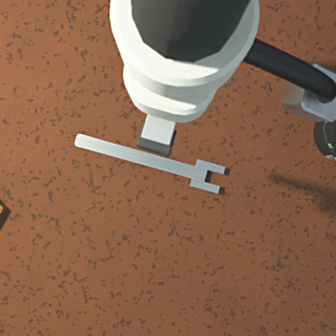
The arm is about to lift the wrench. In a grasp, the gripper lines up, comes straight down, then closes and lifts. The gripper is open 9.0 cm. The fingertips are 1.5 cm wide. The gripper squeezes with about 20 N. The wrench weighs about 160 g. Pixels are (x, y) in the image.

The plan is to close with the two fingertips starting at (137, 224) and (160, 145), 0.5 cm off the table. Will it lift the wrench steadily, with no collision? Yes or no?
Yes
